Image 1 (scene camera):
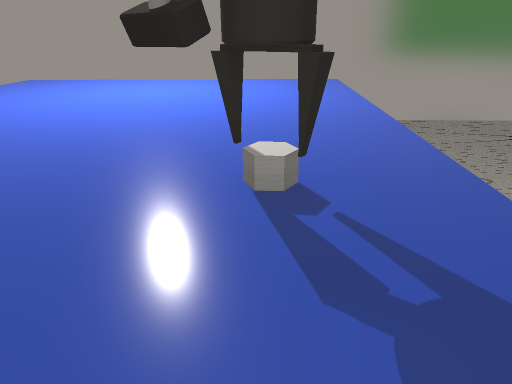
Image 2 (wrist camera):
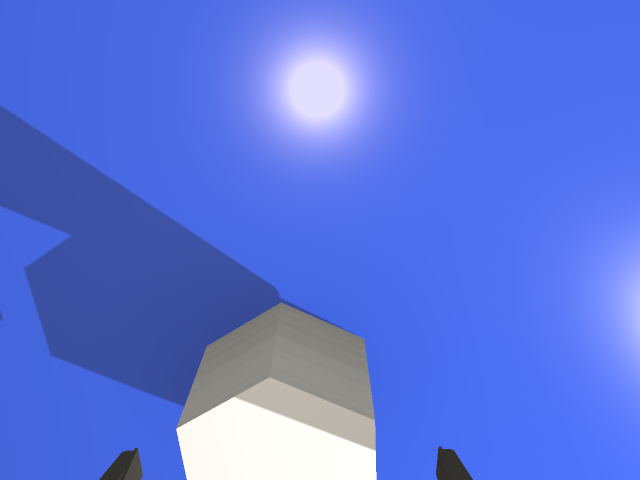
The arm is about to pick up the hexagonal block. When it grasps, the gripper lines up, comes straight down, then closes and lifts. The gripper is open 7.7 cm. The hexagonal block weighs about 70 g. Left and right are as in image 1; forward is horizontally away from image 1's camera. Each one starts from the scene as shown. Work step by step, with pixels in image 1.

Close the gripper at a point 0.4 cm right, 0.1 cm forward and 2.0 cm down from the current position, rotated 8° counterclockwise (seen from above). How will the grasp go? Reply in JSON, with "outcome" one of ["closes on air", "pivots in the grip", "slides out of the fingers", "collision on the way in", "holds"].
Open fingertips: [239, 161] and [306, 173]
Their height above the table: 1.6 cm
Way in: clear.
The fingers overlap it by 2.1 cm from their tips.
Width at the pads: 5.0 cm
Once gripped, the pads press on it about 5° from head-on.
Weight: about 70 g
Center of mass: [270, 165], 0.1 cm horizontally from the middle of where it's gripped
The pads can hold that.
Answer: {"outcome": "holds"}

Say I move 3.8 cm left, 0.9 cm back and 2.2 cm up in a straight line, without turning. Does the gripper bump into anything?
Path of the gripper's tip: [267, 149] to [228, 130]
Height above the table: 3.6 cm to 5.7 cm
Nothing is in the way.
Answer: No.

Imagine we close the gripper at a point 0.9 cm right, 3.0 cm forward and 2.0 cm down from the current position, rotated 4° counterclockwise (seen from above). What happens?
Open fingertips: [246, 153] and [306, 165]
Their height above the table: 1.5 cm
Way in: clear.
The fingers overlap it by 2.1 cm from their tips.
They meet a corner or a slope.
That's too steep for friction to hold.
Answer: It slips out as the fingers close.

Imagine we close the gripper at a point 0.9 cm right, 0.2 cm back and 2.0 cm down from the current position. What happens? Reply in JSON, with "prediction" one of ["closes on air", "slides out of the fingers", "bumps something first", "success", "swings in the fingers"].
Open fingertips: [247, 160] and [309, 175]
Their height above the table: 1.6 cm
Way in: clear.
The fingers overlap it by 2.0 cm from their tips.
Width at the pads: 4.9 cm
Once gripped, the pads press on it head-on.
Weight: about 70 g
Center of mass: [270, 165], 0.2 cm horizontally from the middle of where it's gripped
The pads can hold that.
Answer: {"prediction": "success"}

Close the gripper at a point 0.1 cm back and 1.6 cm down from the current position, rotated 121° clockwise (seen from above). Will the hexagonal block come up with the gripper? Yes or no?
Open fingertips: [231, 169] and [301, 159]
Their height above the table: 2.0 cm
Way in: clear.
The fingers overlap it by 1.7 cm from their tips.
Width at the pads: 4.9 cm
Once gripped, the pads press on it head-on.
Weight: about 70 g
Center of mass: [270, 165], 0.2 cm horizontally from the middle of where it's gripped
The pads can hold that.
Answer: Yes
